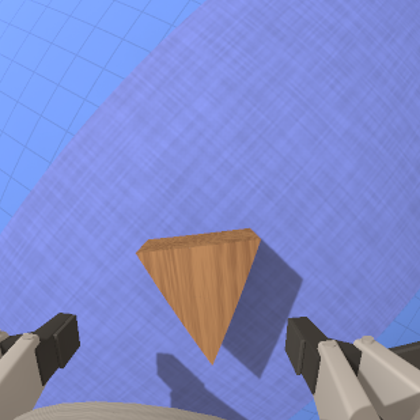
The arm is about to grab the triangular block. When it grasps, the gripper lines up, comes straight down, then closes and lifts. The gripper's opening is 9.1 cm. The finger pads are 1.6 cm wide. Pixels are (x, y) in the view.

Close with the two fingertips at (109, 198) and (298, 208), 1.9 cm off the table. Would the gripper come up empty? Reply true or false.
true
